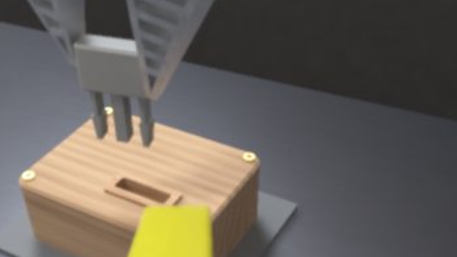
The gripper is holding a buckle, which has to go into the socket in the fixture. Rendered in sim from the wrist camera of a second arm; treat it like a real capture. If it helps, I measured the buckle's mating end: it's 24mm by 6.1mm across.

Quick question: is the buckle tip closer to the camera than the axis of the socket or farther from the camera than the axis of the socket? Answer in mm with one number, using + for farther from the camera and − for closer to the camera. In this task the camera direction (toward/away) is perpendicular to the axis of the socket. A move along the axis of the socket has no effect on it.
1
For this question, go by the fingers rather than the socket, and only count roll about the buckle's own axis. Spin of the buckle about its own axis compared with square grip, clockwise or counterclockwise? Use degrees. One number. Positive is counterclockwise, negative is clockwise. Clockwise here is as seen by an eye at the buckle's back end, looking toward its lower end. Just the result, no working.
12
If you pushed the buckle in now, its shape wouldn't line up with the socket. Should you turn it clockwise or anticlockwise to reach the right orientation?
Turn it clockwise.
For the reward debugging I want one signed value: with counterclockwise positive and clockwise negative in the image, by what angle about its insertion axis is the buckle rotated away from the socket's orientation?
13°
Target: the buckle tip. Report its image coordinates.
[125, 138]
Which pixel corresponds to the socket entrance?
[142, 190]
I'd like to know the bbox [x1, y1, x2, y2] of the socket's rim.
[113, 176, 172, 204]
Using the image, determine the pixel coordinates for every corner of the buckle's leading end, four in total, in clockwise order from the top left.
[103, 130], [154, 138], [148, 147], [96, 138]
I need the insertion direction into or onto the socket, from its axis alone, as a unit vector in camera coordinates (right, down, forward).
[0.02, 0.70, 0.71]
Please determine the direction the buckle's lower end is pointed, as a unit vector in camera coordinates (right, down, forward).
[0.02, 0.70, 0.71]
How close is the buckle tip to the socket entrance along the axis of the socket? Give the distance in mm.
26 mm
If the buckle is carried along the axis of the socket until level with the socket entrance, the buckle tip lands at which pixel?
[131, 189]
